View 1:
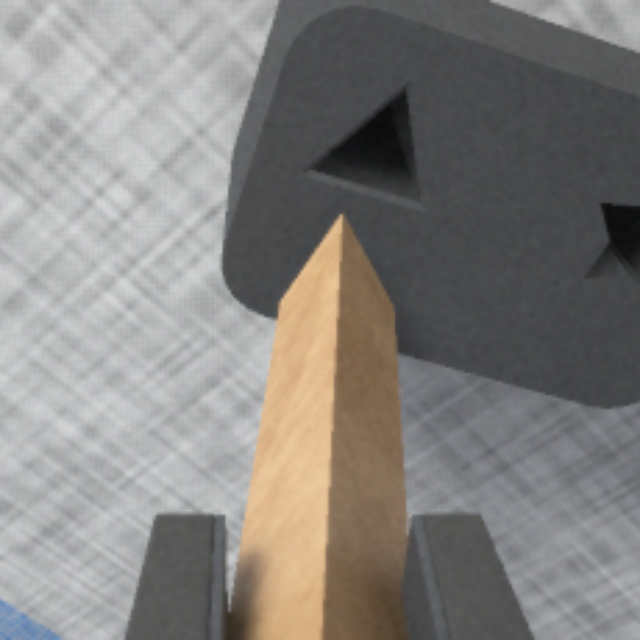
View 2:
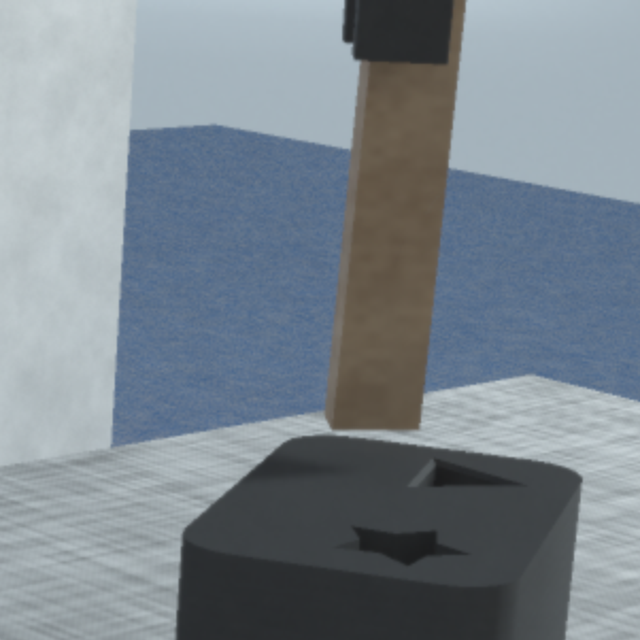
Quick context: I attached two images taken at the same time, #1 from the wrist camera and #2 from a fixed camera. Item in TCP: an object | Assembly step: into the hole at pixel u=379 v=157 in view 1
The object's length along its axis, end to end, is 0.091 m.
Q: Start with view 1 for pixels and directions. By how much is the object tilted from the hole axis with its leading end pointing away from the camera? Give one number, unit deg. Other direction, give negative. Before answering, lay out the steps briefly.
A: Leading end at (338, 274)
50 mm back along its center line: (329, 454)
If it were straight, that would be at (364, 464)
The difference has a component of 15.2 px toward the camera
At about 6.18 px/mm, that's 15.2 / 6.18 = 2.5 mm
Its tail end leans asin(2.5 / 50) = 3° that way, so its leading end points away from the camera
Answer: 3
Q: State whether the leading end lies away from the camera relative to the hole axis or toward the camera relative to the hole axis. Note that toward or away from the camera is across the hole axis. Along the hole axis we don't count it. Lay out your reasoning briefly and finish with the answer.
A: View 1: leading end at (338, 274), hole at (379, 157)
View 2: leading end at (358, 425), hole at (456, 476)
Let g be the gap along the axis, d the offset away from view 1's camera, and s the offset to the right in view 1
s ≈ -10.6 mm
In view 1 it looks 16.8 mm out along the axis: 0.37 g + 0.92 d + 0.09 s = 16.8
In view 2 it looks 7.9 mm out along the axis: 0.97 g - 0.09 d - 0.23 s = 7.9
Solving: g = 7.2 mm, d = 16.4 mm
Answer: Away
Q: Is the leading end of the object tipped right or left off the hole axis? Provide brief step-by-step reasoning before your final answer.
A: Leading end at (338, 274)
50 mm back along its center line: (329, 454)
If it were straight, that would be at (364, 464)
The difference has a component of 31.5 px left
At about 8.03 px/mm, that's 31.5 / 8.03 = 3.9 mm
Its tail end leans asin(3.9 / 50) = 4° that way, so its leading end points right
Answer: Right
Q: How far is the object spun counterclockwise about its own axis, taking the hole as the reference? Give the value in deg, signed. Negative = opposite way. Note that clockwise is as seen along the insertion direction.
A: 17
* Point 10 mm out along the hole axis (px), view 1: (386, 180)
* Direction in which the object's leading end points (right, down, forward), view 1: [0.11, -0.53, 0.84]
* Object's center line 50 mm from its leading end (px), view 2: (386, 157)
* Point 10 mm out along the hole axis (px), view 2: (461, 424)
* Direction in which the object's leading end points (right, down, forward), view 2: [-0.08, 0.98, 0.18]
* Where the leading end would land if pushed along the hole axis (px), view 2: (355, 462)
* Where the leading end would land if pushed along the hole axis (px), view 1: (336, 255)
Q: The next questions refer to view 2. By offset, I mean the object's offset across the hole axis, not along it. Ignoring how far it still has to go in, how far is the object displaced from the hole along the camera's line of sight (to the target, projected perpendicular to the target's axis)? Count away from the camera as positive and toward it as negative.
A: +4.1 mm
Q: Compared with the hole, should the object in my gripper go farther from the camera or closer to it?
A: It should go closer to the camera.
